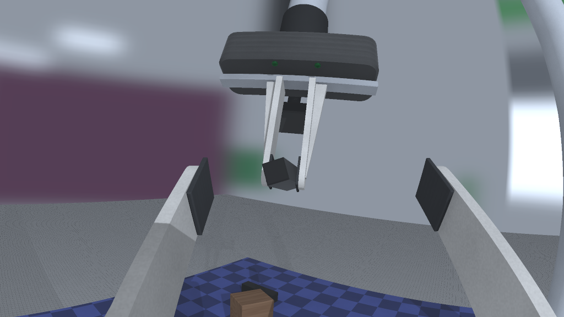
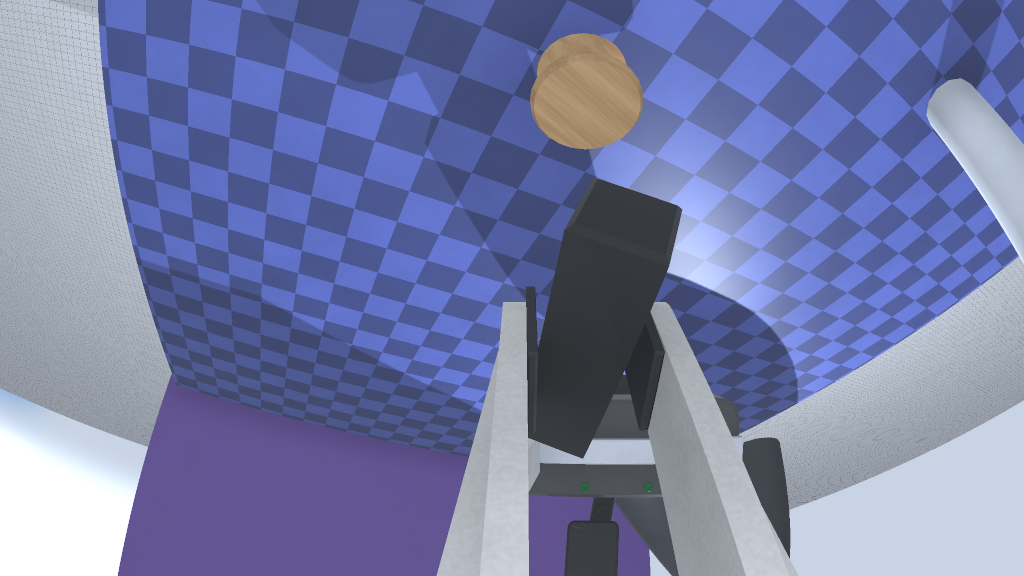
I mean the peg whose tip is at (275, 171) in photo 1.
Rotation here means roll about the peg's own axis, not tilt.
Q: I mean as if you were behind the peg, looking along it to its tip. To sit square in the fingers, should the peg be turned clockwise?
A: no
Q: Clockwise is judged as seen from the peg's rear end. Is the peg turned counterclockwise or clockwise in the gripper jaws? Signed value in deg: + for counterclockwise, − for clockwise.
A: -21
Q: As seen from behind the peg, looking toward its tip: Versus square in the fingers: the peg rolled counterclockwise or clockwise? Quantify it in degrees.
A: clockwise, 21 deg
